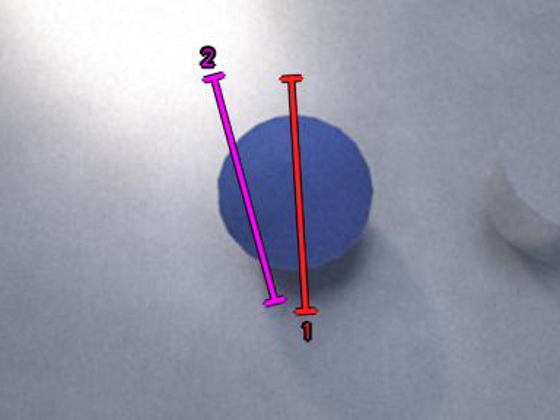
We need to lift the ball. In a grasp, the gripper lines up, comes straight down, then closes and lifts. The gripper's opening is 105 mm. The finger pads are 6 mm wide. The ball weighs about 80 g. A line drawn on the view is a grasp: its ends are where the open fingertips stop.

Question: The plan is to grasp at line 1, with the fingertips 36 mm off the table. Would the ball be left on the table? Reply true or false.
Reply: false
